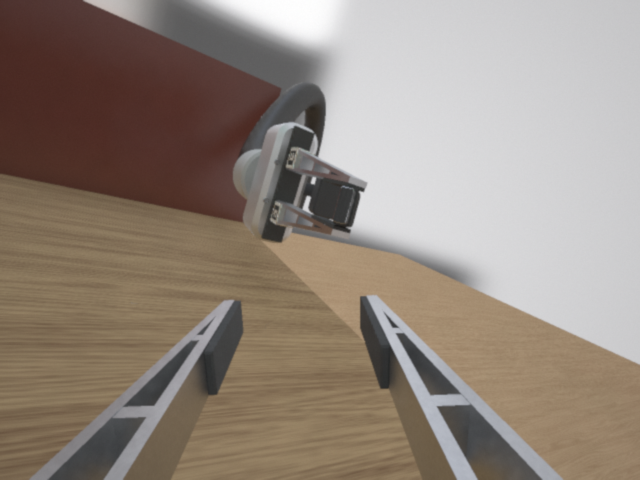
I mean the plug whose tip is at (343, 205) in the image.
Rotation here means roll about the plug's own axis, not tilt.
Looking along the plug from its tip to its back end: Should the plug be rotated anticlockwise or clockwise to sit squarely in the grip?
Clockwise

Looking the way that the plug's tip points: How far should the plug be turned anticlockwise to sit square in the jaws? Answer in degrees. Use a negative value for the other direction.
4
